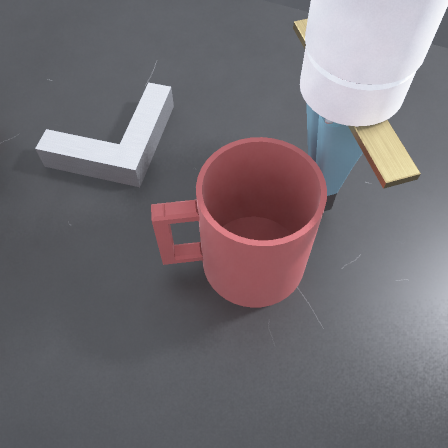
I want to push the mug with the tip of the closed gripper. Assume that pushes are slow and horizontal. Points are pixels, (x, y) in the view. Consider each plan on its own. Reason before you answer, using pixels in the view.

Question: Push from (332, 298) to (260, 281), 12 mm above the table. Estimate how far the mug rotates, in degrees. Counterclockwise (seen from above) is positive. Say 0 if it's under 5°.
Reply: Center of mass: (247, 233)
Looking along the push, its line passes 19 mm left of the center of mass.
Pushing on the left turns it clockwise.
Answer: -25

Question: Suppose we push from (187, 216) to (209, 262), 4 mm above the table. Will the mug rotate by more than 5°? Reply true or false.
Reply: Center of mass: (247, 233)
Looking along the push, its line passes 26 mm right of the center of mass.
Pushing on the right turns it counterclockwise.
Answer: true
